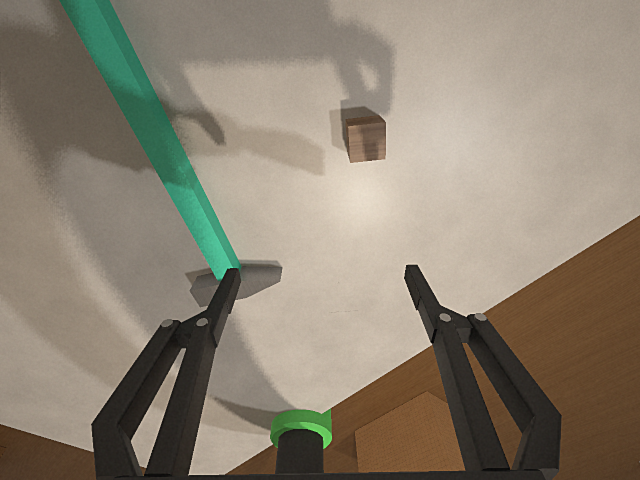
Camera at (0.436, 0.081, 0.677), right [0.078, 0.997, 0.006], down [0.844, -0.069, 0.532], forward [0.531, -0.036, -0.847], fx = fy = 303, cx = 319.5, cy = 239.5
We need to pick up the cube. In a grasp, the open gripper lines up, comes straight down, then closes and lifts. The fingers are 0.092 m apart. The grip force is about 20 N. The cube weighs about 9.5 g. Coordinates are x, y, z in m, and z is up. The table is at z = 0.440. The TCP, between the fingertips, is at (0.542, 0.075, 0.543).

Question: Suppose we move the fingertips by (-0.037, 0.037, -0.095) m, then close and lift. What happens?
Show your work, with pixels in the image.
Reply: Open fingertips: (304, 154) and (426, 151)
Their height above the table: 0.008 m
Way in: clear.
The fingers overlap it by 0.017 m from their tips.
Width at the pads: 0.024 m
Once gripped, the pads press on it head-on.
Weight: about 9.5 g
Center of mass: (365, 138), 0.011 m horizontally from the middle of where it's gripped
The pads can hold that.
Answer: It's held firmly, and lifts cleanly.

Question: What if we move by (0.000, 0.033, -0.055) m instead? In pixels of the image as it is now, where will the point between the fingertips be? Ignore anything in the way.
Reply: (368, 221)

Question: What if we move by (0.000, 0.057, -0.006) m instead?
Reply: (422, 259)
